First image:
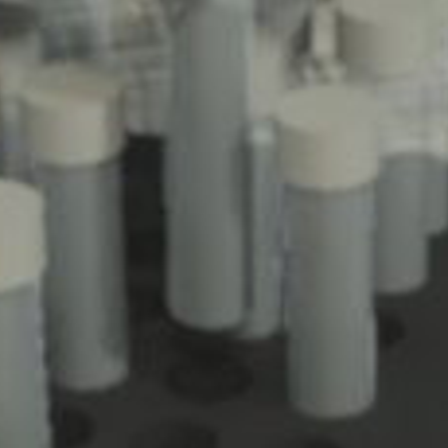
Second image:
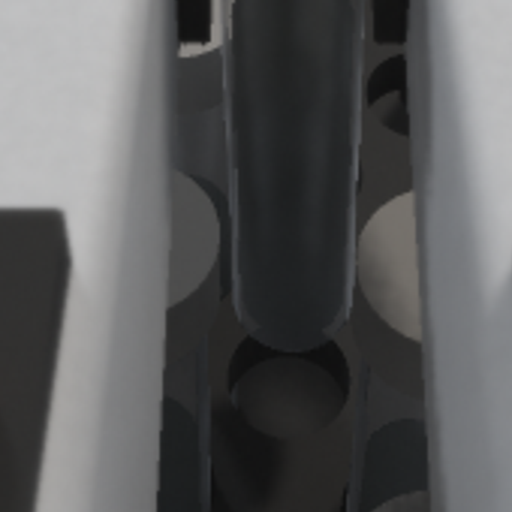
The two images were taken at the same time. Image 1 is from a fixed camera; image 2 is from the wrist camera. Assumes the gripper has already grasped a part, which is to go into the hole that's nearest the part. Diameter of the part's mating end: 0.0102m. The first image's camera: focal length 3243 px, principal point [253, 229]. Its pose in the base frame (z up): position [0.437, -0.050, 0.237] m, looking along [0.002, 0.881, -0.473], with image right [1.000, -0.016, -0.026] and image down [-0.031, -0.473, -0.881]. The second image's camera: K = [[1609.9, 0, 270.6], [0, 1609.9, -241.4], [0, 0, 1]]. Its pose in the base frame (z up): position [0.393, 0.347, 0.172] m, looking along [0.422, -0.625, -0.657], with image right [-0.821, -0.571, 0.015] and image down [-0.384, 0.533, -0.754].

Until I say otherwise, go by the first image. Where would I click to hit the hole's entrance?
[208, 379]
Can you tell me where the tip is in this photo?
[210, 309]
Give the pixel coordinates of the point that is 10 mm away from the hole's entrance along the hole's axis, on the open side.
[205, 307]
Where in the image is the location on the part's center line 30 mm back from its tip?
[208, 80]
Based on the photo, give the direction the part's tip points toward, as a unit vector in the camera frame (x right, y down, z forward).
[0.00, 0.89, 0.47]
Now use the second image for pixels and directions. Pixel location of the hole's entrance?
[288, 378]
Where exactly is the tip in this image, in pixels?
[293, 302]
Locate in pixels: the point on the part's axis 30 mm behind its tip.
[292, 82]
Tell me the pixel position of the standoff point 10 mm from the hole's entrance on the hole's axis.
[291, 319]
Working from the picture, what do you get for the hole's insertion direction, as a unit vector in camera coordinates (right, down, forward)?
[-0.01, 0.75, 0.66]
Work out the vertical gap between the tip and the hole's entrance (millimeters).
10 mm
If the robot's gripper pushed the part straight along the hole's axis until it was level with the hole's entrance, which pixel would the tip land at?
[290, 363]
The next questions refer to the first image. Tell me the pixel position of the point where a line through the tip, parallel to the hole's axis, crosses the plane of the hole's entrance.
[213, 384]
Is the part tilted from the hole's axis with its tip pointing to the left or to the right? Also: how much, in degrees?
left, 1°
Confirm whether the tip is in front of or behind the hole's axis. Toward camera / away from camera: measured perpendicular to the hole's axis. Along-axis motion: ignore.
in front
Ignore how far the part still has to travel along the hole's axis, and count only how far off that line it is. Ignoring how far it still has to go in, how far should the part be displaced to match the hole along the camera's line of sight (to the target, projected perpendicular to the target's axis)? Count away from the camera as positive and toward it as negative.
+1 mm
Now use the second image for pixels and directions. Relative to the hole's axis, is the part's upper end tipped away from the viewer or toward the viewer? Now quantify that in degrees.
0°
